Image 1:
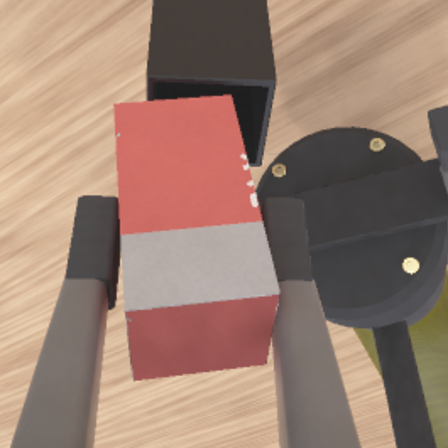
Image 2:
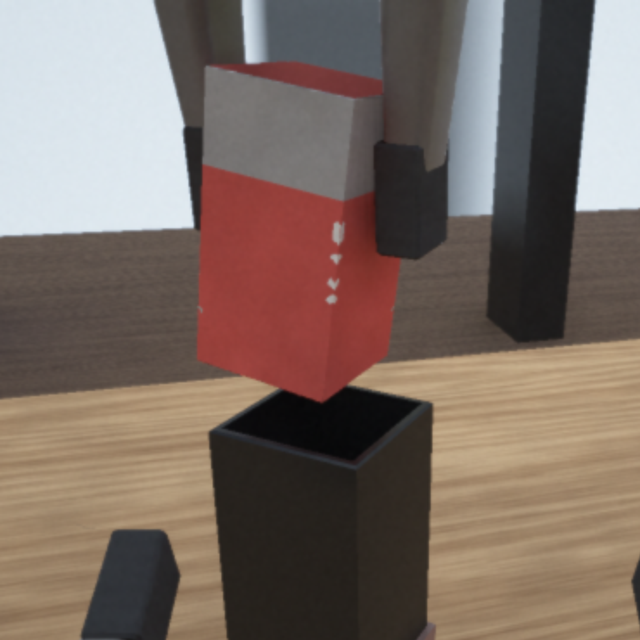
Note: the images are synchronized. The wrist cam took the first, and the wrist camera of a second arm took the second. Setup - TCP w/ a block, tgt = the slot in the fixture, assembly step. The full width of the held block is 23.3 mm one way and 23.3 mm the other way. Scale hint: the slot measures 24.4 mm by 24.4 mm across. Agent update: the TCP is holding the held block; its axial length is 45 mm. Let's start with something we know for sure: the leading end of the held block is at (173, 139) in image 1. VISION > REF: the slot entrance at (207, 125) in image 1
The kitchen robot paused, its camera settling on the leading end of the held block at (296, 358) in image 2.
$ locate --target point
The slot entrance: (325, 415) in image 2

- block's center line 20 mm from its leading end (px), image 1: (184, 215)
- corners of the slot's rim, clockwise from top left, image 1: (152, 81), (269, 86), (256, 163), (152, 159)
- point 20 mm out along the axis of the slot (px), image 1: (208, 195)
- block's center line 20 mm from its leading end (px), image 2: (306, 244)
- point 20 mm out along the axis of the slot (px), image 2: (322, 300)
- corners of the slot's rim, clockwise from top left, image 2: (220, 428), (303, 377), (422, 403), (352, 461)
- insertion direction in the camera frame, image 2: [-0.03, 0.91, 0.42]
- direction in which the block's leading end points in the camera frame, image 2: [-0.15, 0.88, 0.46]
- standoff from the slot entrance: 7.8 mm
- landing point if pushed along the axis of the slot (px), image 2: (298, 400)
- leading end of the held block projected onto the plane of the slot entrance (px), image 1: (174, 113)
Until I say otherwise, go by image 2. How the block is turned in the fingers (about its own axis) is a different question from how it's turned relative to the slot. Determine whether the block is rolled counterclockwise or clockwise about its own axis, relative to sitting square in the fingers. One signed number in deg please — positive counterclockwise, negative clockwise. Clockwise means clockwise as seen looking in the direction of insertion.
0
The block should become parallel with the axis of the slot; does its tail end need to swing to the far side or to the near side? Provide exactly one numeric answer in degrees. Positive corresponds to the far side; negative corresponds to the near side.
4
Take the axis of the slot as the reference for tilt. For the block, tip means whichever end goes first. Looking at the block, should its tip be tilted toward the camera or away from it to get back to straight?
toward
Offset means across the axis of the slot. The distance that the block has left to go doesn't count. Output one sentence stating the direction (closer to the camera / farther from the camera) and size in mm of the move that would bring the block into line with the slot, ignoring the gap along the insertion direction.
Move it 6.6 mm closer to the camera.
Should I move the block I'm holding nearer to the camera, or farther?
I should move it nearer.
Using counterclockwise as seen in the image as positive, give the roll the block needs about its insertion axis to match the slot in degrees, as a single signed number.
-2
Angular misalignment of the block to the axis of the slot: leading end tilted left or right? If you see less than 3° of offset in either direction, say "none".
left
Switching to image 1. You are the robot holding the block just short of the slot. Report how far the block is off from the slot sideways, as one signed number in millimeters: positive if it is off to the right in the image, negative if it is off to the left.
-7.3 mm
